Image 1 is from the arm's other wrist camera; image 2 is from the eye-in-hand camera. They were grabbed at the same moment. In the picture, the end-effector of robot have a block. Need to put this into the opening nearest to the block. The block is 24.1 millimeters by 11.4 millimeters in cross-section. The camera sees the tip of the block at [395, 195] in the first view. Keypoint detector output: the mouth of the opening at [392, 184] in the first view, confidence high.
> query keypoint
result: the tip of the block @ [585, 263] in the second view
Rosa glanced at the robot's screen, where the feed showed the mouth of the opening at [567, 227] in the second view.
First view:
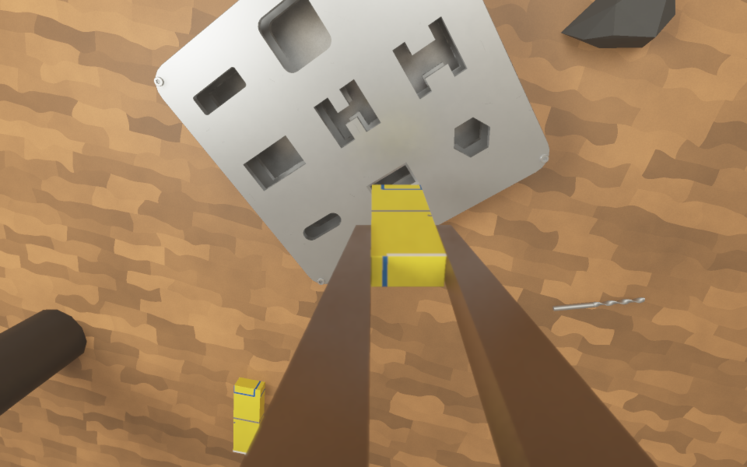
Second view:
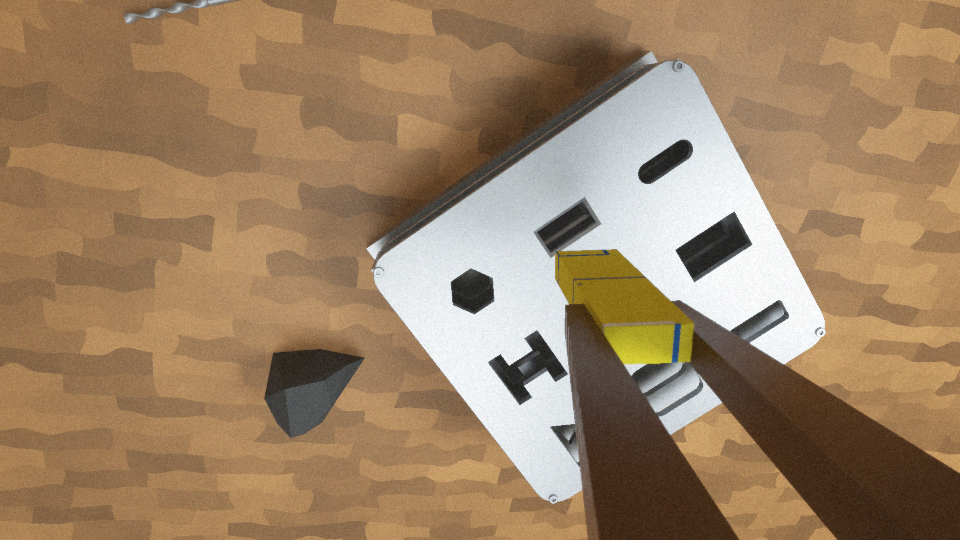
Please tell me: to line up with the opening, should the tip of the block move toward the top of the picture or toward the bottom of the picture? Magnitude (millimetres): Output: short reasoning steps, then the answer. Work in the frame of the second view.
Tip at [585, 263], opening at [567, 227]
Gap along the axis ≈ 37.1 mm
Pushed straight in, it lands at [564, 242]
Its miss has a component of 15.0 px toward the bottom of the picture
Scale that way ≈ 2.16 px/mm
Offset = 15.0 / 2.16 = 6.9 mm
Answer: 6.9 mm up
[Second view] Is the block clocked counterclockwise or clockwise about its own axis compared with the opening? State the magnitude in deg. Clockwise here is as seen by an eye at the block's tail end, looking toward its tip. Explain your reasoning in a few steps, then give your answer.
Across its tip, its midline runs from [554, 264] to [615, 262]
Matched to the opening, that would run from [559, 280] to [611, 247]
So it's rolled about 33° clockwise
Answer: 33° clockwise
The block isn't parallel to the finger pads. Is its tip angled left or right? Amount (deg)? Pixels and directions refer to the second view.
0°
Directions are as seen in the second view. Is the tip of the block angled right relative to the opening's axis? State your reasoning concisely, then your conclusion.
Tip at [585, 263]
50 mm back along its center line: [620, 309]
If it were straight, that would be at [626, 305]
The difference has a component of 5.1 px left
At about 3.15 px/mm, that's 5.1 / 3.15 = 1.6 mm
Its tail end leans asin(1.6 / 50) = 2° that way, so its tip points right
Answer: Yes
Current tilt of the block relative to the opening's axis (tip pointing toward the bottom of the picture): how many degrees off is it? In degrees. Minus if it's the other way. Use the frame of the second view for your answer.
-1
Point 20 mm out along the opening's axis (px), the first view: [392, 196]
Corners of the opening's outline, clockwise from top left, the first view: [369, 187], [405, 165], [415, 182], [380, 203]
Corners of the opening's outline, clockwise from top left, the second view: [537, 232], [583, 201], [597, 223], [551, 253]
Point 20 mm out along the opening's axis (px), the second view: [578, 237]
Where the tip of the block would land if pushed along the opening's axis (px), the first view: [394, 173]
